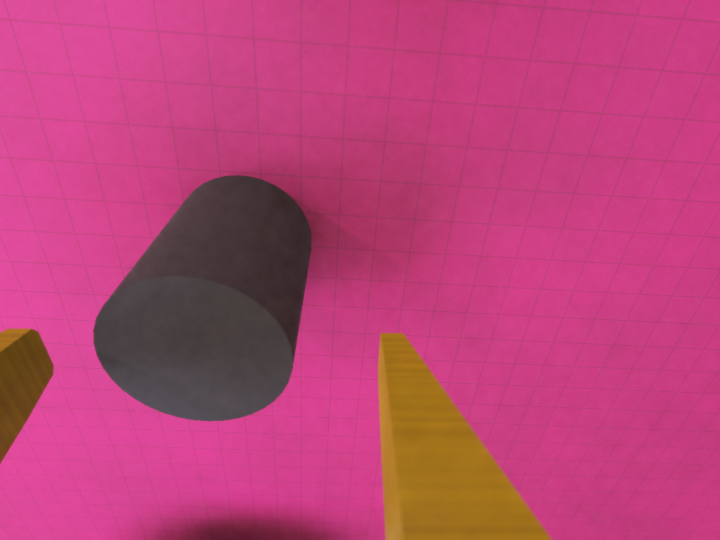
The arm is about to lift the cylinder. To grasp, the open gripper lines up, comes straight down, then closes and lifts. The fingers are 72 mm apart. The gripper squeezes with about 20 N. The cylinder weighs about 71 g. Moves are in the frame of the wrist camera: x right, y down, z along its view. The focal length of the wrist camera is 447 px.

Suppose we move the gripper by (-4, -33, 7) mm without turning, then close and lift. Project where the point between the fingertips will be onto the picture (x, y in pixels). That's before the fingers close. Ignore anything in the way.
(206, 205)

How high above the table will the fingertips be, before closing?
32 mm

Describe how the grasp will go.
It slips out as the fingers close.
